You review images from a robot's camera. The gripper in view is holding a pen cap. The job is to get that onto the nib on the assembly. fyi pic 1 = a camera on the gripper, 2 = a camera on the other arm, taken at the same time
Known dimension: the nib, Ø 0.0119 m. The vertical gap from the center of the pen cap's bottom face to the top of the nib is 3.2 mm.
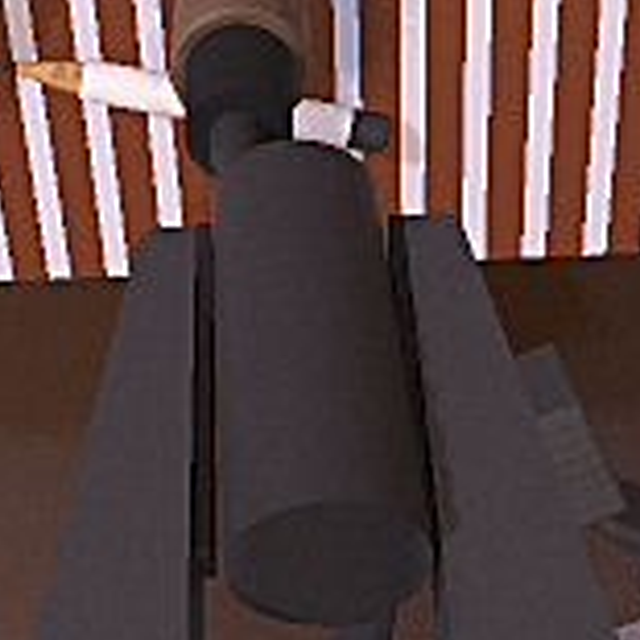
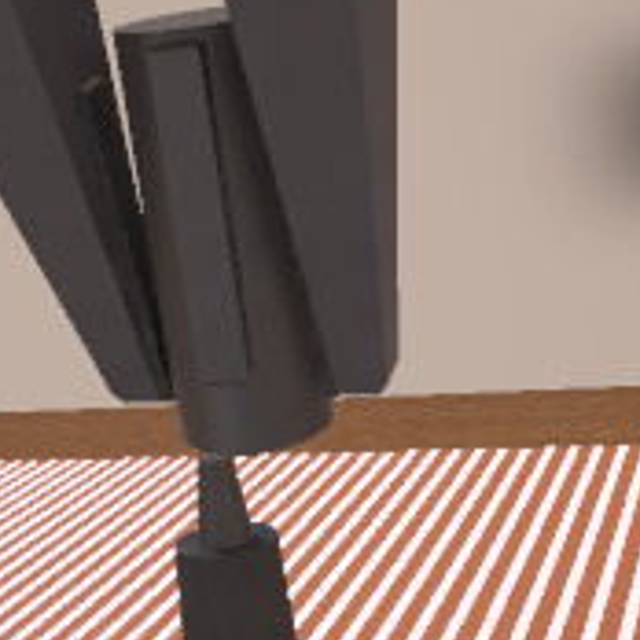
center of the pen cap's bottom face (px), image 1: [293, 201]
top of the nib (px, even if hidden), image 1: [237, 185]
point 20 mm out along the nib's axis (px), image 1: [233, 314]
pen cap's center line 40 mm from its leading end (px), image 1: [327, 564]
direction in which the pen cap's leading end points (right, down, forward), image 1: [-0.01, -0.68, 0.74]
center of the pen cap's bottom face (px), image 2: [258, 424]
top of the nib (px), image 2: [214, 456]
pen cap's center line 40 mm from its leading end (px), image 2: [196, 18]
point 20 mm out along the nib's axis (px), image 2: [187, 260]
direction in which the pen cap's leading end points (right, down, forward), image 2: [0.14, 0.95, 0.29]
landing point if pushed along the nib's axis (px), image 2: [262, 455]
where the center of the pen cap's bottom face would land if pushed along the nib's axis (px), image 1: [292, 183]
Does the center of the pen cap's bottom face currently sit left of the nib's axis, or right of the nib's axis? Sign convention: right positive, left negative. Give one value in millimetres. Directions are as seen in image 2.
5
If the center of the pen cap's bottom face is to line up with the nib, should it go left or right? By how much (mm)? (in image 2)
left, 5 mm
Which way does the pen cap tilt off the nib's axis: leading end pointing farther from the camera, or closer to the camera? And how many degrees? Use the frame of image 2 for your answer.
farther, 9°
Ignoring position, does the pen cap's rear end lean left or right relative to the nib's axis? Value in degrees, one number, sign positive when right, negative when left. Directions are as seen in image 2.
-1
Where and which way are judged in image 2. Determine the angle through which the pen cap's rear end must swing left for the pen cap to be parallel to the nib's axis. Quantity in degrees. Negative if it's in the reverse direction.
-1
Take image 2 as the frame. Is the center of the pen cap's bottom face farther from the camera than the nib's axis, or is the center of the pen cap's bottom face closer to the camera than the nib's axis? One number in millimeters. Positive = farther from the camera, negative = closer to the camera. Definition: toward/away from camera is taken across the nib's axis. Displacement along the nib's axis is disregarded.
-2
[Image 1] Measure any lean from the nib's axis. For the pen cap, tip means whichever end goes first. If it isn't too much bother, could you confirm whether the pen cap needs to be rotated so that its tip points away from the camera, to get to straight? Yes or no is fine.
Yes
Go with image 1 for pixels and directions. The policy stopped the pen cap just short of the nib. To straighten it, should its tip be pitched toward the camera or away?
Its tip should be pitched away from the camera.
